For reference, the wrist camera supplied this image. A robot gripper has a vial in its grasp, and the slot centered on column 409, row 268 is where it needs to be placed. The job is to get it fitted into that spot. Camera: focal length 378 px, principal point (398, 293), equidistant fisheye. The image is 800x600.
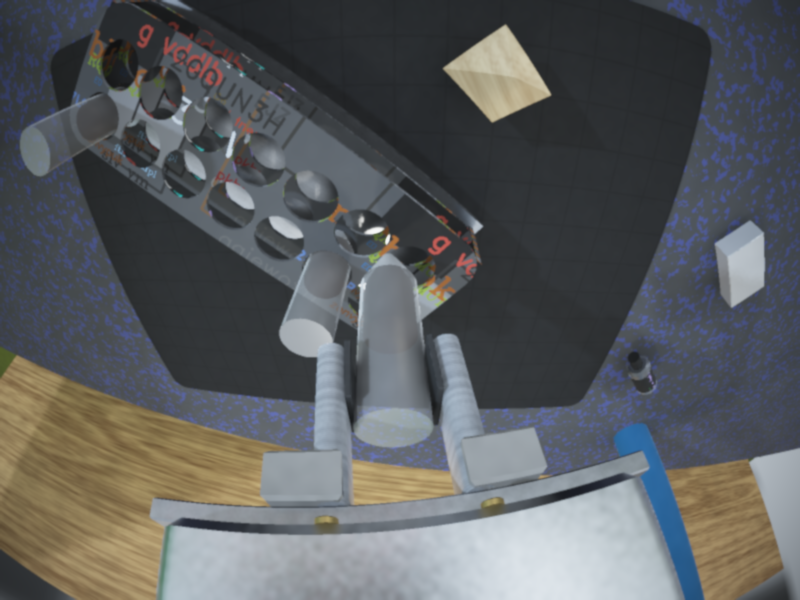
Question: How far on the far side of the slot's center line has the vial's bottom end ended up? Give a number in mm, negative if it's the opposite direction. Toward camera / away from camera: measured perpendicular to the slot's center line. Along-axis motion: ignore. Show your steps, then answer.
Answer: Leading end at (388, 258), slot at (409, 268)
Gap along the axis ≈ 10.3 mm
Pushed straight in, it lands at (389, 245)
Its miss has a component of 21.8 px towards the camera
Scale that way ≈ 1.85 px/mm
Offset = 21.8 / 1.85 = 11.8 mm
So: -11.8
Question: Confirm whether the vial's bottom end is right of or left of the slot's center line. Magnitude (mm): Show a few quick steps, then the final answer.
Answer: Leading end at (388, 258), slot at (409, 268)
Gap along the axis ≈ 10.3 mm
Pushed straight in, it lands at (389, 245)
Its miss has a component of 21.1 px left
Scale that way ≈ 2.24 px/mm
Offset = 21.1 / 2.24 = 9.4 mm
So: left, 9.4 mm
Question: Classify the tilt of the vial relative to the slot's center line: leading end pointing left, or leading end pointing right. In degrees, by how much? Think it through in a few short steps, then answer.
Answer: Leading end at (388, 258)
50 mm back along its center line: (390, 349)
If it were straight, that would be at (377, 347)
The difference has a component of 13.3 px right
At about 3.17 px/mm, that's 13.3 / 3.17 = 4.2 mm
Its back end leans asin(4.2 / 50) = 5° that way, so its leading end points left
So: left, 5 deg
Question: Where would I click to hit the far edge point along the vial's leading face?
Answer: (387, 263)
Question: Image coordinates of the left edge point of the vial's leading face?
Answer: (381, 258)
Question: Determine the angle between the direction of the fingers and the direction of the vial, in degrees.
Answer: 4 deg
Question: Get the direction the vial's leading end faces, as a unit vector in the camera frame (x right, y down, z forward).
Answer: [-0.04, -0.64, 0.77]
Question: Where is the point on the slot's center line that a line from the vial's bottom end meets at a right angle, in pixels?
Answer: (408, 282)
